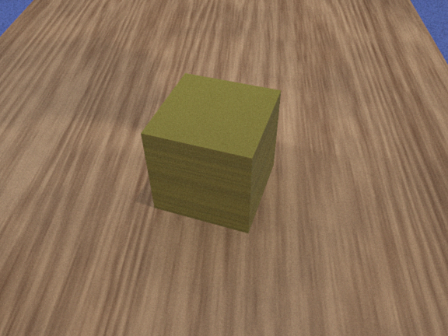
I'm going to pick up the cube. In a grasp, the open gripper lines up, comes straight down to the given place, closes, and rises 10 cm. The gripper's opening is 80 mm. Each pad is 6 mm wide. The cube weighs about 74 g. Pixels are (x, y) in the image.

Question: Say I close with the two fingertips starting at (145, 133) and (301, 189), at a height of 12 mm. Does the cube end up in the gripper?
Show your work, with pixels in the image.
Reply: Way in: clear.
The fingers overlap it by 31 mm from their tips.
Width at the pads: 44 mm
Once gripped, the pads press on it about 10° from head-on.
Weight: about 74 g
Center of mass: (215, 150), 5 mm horizontally from the middle of where it's gripped
The pads can hold that.
Answer: Yes.
